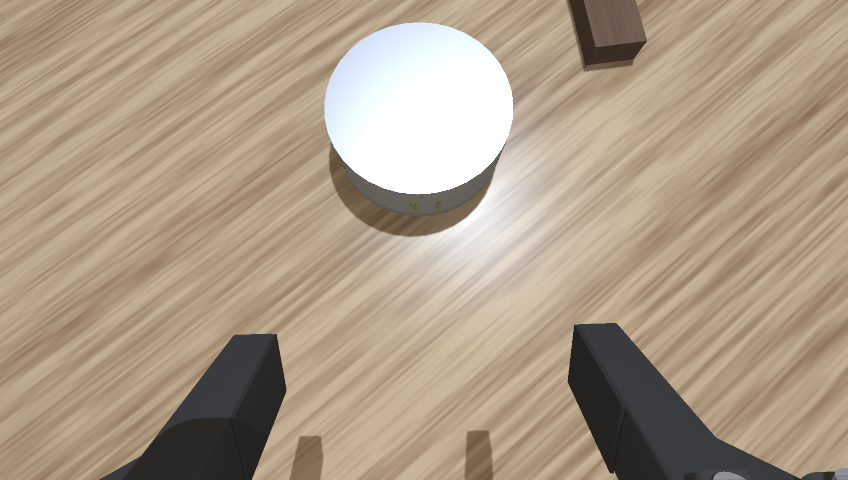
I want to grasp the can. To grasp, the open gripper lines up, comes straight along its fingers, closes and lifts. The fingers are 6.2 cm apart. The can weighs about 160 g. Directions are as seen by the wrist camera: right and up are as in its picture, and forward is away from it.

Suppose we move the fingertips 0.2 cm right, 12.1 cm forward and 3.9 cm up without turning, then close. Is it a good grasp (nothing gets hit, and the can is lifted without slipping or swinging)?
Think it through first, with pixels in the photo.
Open fingertips: [364, 213] and [492, 210]
Their height above the table: 0.9 cm
Way in: clear.
The fingers overlap it by 0.9 cm from their tips.
They only catch its edge, so the first finger pushes it aside.
Answer: No.

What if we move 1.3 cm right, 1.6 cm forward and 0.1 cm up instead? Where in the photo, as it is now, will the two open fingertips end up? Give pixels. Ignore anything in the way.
[354, 340] and [601, 332]

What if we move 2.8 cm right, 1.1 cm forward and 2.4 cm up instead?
[411, 249] and [670, 241]

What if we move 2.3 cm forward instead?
[308, 339] and [542, 332]

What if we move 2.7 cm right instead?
[407, 362] and [696, 353]

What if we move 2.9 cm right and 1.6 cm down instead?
[416, 438] and [704, 429]

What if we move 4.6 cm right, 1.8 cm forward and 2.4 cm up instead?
[485, 248] and [727, 240]
